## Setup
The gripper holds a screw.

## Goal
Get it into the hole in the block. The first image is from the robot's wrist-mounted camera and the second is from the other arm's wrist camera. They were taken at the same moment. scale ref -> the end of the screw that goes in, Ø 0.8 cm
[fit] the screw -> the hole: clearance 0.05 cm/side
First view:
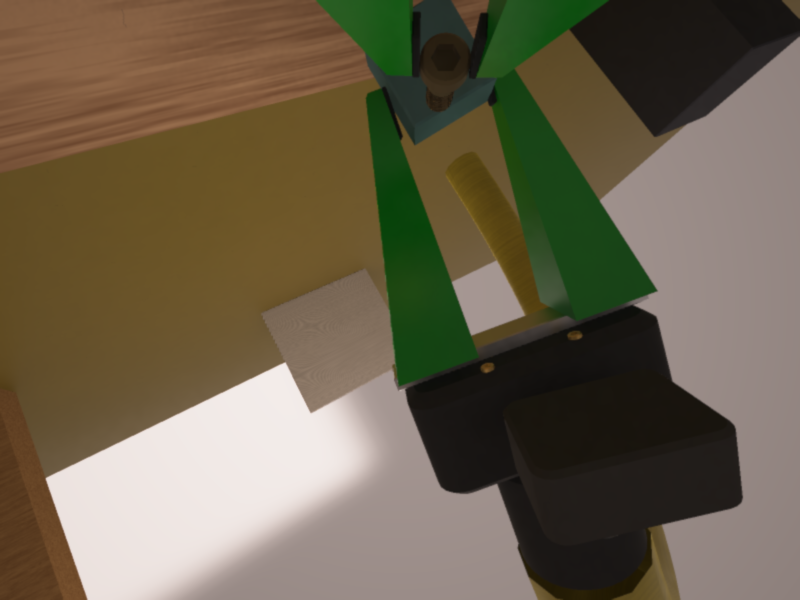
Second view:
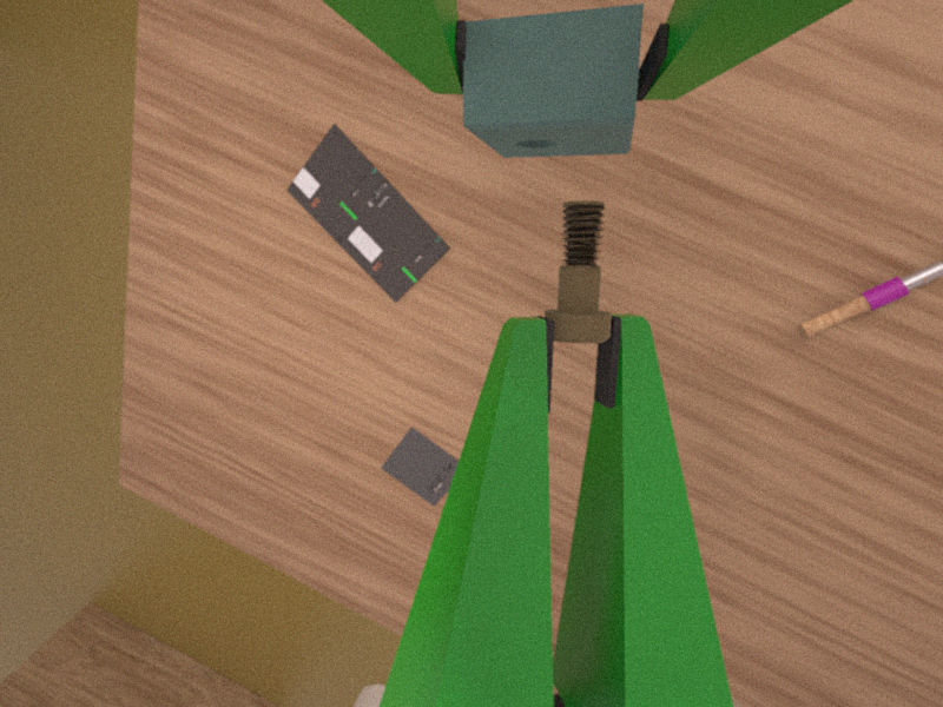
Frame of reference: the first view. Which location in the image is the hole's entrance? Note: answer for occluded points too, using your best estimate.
[440, 50]
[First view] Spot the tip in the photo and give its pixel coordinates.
[438, 99]
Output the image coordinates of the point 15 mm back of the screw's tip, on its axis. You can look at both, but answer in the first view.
[442, 76]
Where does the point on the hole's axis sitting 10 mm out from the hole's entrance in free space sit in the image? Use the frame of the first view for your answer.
[442, 33]
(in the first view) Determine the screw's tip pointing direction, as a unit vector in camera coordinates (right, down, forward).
[0.02, -0.07, 1.00]
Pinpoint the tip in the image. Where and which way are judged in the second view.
[583, 203]
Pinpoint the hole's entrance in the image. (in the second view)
[535, 144]
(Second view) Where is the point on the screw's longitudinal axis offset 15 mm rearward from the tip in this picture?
[579, 285]
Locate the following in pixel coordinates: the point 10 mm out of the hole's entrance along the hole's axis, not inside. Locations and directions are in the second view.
[533, 192]
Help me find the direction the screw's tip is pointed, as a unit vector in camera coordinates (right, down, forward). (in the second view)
[0.02, -0.98, -0.17]
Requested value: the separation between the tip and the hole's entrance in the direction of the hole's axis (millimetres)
14
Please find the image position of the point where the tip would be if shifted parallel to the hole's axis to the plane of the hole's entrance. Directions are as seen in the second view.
[588, 123]
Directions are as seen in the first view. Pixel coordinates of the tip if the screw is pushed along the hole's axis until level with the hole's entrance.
[436, 117]
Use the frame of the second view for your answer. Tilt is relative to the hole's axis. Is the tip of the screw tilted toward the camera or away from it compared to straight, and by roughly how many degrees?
Away from the camera, 2°
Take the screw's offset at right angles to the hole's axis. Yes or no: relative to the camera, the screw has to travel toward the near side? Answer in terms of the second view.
No
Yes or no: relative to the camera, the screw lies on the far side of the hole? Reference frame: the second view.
No
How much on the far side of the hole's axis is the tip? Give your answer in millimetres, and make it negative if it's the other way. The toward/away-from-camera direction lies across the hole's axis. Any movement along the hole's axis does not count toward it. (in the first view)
-21
